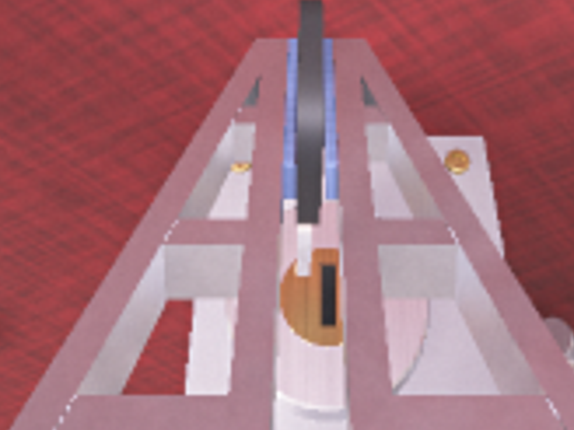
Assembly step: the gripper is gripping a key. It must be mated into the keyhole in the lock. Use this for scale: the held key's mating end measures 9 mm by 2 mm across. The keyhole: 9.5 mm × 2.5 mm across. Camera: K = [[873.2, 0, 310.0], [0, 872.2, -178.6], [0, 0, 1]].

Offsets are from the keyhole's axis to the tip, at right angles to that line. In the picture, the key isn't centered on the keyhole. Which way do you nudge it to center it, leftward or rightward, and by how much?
Rightward, 4 mm

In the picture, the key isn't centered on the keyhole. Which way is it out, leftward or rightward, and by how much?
Leftward, 4 mm

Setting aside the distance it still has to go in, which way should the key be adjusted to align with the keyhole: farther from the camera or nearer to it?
Nearer
